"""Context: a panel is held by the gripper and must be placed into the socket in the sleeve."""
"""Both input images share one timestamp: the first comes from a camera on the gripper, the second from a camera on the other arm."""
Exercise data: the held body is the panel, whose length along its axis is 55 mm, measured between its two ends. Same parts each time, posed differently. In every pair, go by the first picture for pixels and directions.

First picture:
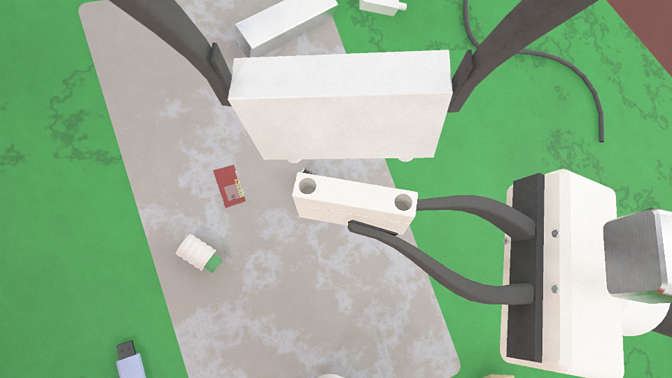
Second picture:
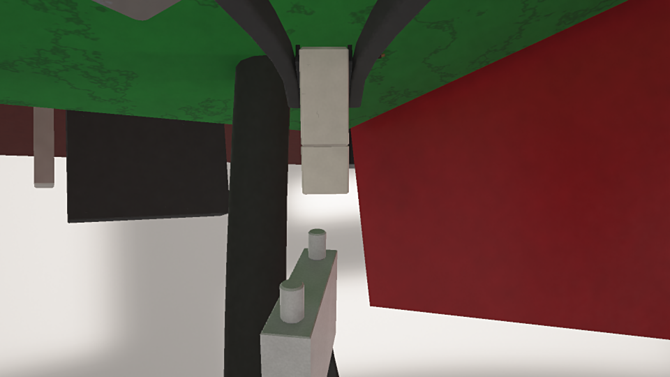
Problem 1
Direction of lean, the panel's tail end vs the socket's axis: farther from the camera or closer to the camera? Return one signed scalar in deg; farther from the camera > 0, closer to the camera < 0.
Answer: 1.6
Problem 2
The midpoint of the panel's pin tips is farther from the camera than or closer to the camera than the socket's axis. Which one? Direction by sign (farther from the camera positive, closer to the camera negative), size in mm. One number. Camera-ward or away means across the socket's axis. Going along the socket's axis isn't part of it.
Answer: 7.6
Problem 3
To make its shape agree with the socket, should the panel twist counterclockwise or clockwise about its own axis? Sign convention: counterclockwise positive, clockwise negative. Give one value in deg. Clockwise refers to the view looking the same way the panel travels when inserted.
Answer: -8.7
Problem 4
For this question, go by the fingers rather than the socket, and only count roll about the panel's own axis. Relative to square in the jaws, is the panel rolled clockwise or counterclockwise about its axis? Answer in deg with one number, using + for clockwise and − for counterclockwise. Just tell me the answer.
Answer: 0.1
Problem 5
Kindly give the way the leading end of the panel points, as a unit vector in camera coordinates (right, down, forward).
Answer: [0.09, 0.36, 0.93]
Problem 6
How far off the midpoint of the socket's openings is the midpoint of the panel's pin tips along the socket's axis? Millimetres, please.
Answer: 28.0 mm

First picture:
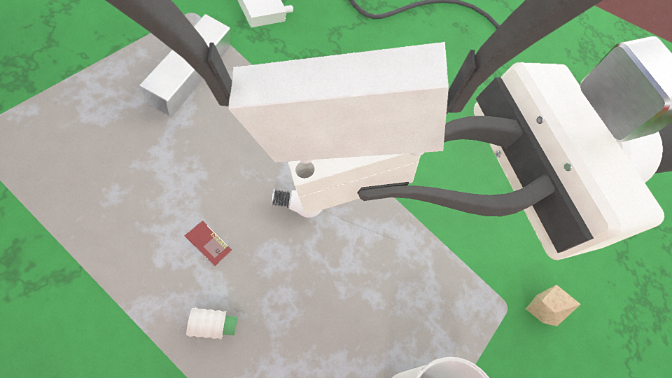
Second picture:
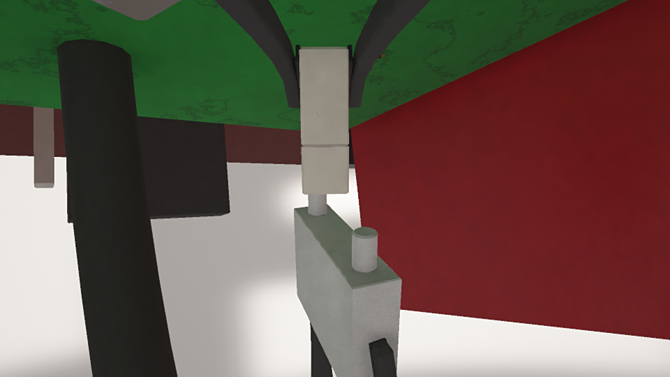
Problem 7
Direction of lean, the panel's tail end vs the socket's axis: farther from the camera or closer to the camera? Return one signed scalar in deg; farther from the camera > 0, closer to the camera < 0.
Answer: -2.8
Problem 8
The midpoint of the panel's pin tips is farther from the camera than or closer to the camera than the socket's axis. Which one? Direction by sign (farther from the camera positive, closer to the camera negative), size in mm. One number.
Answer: -3.6
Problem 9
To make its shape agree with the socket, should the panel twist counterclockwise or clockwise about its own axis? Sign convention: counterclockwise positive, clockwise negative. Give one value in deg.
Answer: 18.4
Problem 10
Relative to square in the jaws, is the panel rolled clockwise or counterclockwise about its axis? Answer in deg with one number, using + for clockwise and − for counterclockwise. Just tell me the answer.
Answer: -0.5
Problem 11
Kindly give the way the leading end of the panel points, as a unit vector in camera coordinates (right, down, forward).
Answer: [0.21, 0.33, 0.92]
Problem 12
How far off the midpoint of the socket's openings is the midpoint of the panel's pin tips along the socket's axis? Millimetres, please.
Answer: 8.8 mm

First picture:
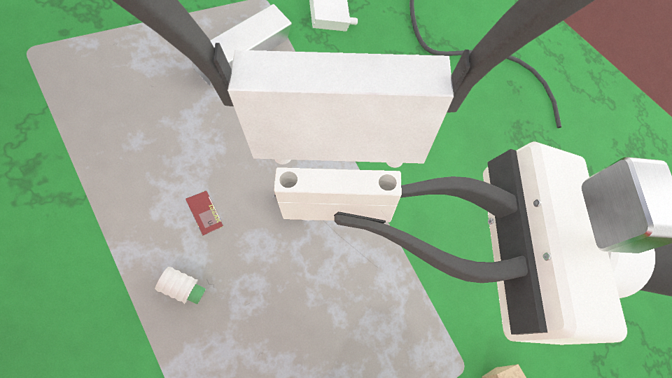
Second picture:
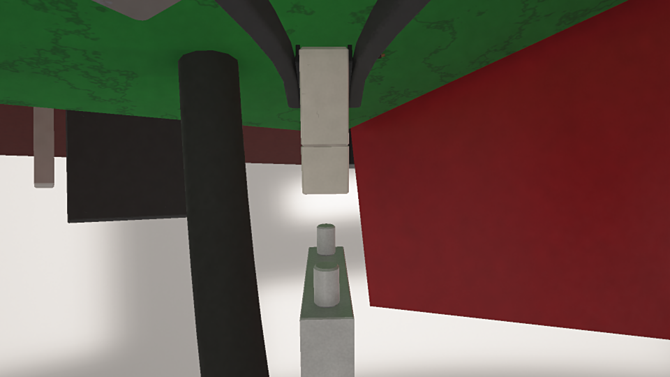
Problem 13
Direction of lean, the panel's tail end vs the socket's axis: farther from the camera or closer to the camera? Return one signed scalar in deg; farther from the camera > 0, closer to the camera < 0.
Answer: 0.0
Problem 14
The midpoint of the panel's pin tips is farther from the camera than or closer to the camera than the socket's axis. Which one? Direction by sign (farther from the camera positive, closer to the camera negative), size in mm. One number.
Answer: 0.0
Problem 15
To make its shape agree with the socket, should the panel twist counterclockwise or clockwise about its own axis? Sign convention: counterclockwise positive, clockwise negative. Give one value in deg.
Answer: 0.0
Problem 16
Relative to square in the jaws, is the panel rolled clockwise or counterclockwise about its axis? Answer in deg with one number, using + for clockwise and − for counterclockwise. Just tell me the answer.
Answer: 0.0
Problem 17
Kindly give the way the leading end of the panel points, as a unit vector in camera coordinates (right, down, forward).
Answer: [-0.01, 0.40, 0.91]
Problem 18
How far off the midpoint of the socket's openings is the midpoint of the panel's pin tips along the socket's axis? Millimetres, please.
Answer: 22.4 mm
